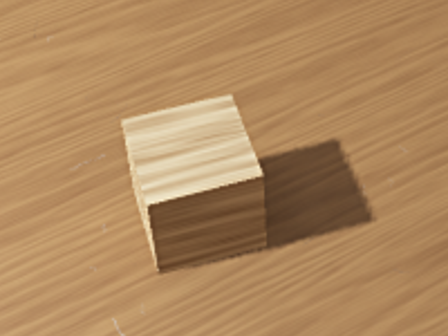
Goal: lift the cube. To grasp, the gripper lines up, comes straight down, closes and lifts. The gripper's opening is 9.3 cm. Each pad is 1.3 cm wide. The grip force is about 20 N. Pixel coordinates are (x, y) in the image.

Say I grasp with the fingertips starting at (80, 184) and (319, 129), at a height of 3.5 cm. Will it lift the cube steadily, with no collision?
Yes.
